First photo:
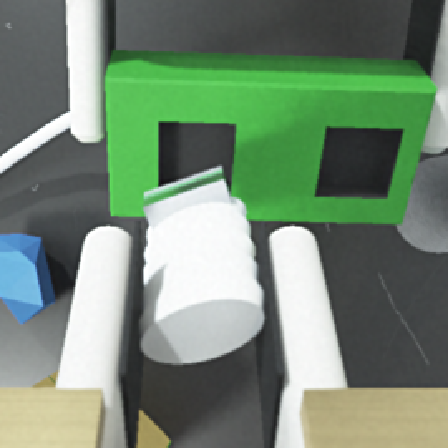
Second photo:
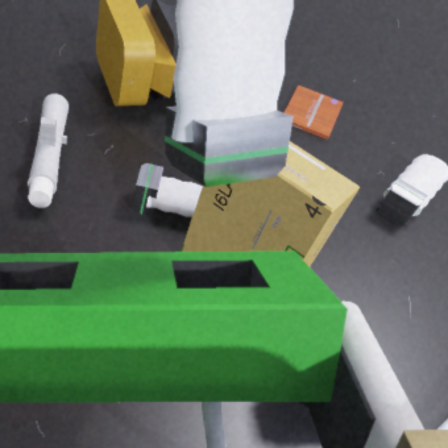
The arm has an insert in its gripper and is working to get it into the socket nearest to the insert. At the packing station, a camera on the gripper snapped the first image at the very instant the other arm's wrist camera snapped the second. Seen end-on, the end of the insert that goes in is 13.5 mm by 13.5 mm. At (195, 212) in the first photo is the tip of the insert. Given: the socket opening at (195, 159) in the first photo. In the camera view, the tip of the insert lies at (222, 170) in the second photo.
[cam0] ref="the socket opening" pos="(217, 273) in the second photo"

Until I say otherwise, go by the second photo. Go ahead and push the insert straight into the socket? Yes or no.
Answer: No. Tilt the insert's tail end 8 degrees further from the camera, pivoting on its tip. Twist it 21 degrees clockwise, as seen from its tail end. Move the insert 2 mm nearer to the camera. Then guide it straight in.
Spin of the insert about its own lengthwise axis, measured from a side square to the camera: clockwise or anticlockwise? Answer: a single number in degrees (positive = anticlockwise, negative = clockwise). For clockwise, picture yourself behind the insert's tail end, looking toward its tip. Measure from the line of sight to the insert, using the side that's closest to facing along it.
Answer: 30
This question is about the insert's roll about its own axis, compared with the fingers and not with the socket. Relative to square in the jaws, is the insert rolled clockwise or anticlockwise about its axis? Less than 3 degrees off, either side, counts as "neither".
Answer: Anticlockwise
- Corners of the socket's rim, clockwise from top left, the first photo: (157, 120), (236, 123), (231, 194), (157, 192)
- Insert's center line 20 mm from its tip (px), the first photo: (198, 260)
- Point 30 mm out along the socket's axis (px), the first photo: (197, 243)
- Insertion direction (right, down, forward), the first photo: [0.00, -0.63, 0.77]
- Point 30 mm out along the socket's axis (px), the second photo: (231, 68)
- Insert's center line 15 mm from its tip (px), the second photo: (230, 62)
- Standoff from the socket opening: 16 mm
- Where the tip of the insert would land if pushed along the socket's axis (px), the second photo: (215, 268)
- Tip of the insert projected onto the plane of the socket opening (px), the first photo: (195, 171)
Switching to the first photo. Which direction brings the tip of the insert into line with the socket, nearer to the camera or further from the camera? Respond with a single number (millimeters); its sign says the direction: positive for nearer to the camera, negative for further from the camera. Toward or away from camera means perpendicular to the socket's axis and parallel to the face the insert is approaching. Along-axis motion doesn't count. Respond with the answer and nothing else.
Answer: 2
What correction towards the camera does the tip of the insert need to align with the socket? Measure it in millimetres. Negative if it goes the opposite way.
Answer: 2
